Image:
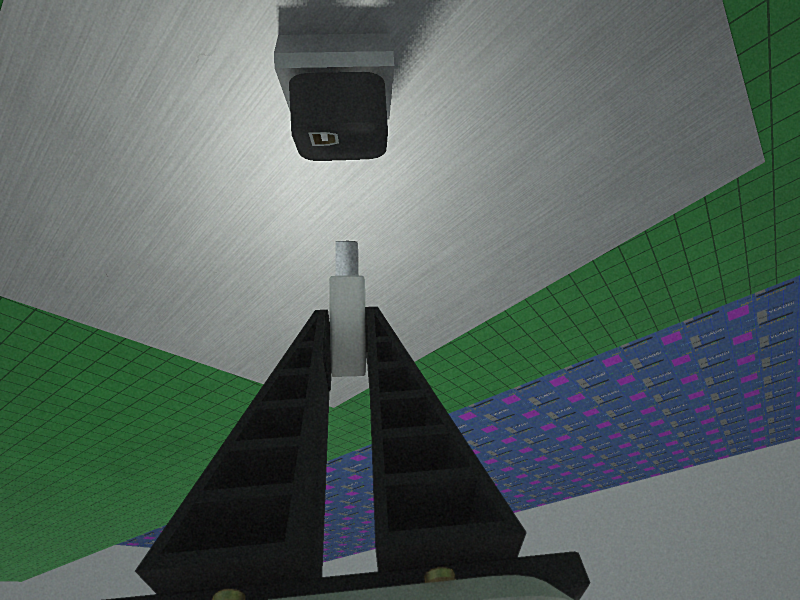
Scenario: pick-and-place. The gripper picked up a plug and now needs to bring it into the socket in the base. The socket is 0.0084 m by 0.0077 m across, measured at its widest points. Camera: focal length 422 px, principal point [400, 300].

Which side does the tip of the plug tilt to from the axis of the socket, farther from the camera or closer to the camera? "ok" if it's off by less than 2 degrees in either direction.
ok
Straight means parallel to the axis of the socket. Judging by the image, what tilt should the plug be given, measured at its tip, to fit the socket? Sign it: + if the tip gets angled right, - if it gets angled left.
-2°
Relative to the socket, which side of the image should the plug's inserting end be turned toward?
Left
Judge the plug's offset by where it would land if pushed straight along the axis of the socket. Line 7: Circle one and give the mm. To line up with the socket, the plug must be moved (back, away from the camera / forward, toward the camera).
Back, away from the camera, 5.2 mm
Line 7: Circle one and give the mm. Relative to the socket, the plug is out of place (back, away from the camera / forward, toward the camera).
Forward, toward the camera, 5.2 mm
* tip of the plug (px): [347, 243]
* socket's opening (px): [324, 139]
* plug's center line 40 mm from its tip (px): [349, 361]
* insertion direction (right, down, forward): [-0.07, -0.99, 0.08]
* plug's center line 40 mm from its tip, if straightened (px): [354, 361]
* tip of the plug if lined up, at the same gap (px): [330, 247]
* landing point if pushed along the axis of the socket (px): [340, 132]
